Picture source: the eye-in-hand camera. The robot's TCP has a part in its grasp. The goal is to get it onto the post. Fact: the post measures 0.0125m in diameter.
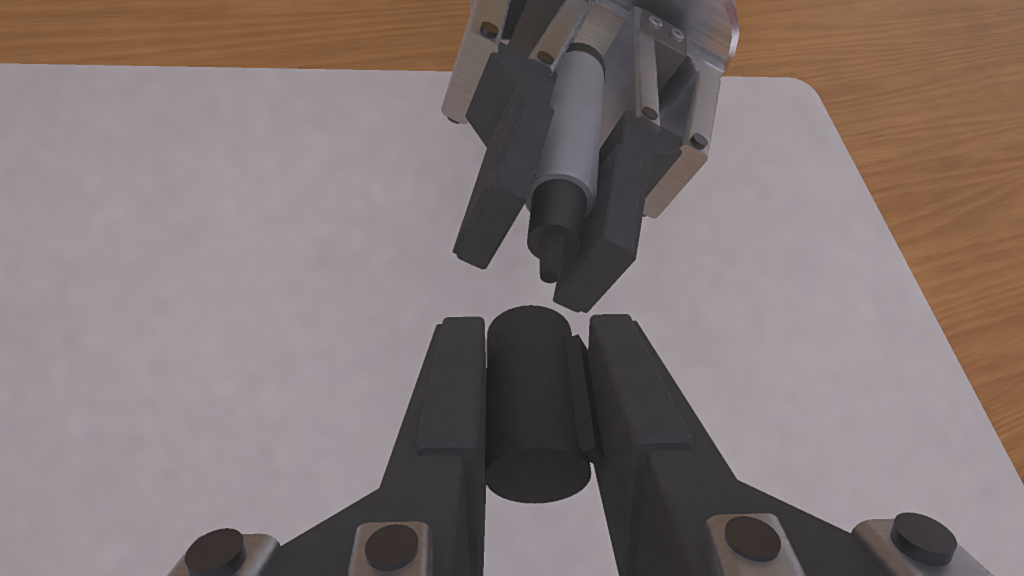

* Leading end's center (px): (529,334)
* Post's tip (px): (549,277)

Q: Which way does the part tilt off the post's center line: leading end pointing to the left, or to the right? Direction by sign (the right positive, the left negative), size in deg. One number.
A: -9

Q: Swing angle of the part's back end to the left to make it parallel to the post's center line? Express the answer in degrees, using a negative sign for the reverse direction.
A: 9
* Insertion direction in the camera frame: [0.14, -0.75, 0.65]
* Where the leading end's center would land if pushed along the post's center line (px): (536,288)
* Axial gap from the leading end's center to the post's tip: 11.8 mm
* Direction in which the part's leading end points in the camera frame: [-0.02, -0.67, 0.75]
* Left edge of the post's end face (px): (539,275)

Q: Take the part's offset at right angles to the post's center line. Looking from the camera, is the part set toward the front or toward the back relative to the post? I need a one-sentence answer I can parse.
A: It is set toward the back.
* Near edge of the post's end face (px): (550,270)

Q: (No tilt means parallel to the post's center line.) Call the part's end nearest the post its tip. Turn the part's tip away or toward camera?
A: toward

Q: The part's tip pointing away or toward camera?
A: away
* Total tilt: 12°
